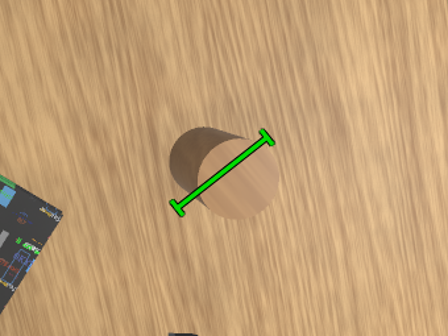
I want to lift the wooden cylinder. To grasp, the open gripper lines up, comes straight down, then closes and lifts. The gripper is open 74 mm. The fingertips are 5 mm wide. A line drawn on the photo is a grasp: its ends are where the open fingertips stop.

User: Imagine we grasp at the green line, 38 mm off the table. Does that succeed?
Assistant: Yes.
